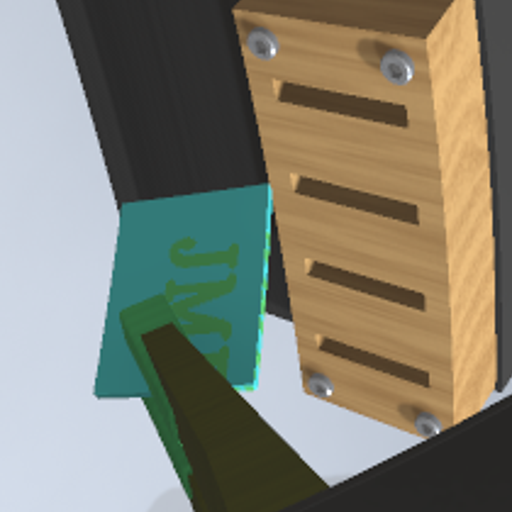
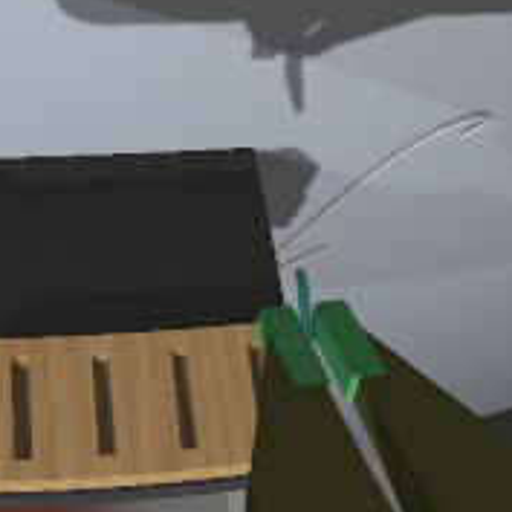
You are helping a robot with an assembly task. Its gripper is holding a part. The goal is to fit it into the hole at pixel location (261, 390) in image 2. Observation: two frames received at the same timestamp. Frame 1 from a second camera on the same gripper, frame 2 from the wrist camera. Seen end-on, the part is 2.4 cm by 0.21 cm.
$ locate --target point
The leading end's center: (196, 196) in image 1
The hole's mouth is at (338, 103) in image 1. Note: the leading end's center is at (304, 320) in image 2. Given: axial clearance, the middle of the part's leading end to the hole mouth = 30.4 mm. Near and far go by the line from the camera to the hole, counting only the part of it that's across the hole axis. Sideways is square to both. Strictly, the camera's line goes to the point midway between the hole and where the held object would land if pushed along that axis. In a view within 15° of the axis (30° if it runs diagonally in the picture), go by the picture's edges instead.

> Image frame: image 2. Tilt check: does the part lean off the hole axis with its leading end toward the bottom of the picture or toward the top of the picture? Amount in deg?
Up, 26°
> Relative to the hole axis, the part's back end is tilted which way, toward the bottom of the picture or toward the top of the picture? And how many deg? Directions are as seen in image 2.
Down, 26°
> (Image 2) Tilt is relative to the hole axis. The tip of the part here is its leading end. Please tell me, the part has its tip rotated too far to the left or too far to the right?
Too far to the right.
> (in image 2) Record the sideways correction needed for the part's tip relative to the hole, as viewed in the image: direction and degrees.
Left, 20°
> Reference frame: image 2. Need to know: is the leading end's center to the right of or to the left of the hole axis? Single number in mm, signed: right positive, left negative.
2.4
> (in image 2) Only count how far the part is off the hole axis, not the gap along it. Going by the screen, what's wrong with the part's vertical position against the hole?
It's high
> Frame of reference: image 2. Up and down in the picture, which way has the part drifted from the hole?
Up
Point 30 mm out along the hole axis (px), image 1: (239, 218)
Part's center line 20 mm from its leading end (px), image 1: (183, 316)
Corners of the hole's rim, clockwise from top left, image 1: (271, 79), (406, 105), (408, 128), (276, 100)
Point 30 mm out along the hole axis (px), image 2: (300, 353)
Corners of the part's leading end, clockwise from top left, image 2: (295, 269), (304, 268), (313, 371), (304, 372)
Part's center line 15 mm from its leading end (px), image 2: (306, 331)
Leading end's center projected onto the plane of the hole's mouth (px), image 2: (266, 361)
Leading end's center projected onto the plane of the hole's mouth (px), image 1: (299, 84)
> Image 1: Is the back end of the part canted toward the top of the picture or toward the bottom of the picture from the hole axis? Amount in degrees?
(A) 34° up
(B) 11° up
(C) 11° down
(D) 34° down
D
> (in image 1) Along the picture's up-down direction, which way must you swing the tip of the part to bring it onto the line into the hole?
Downward
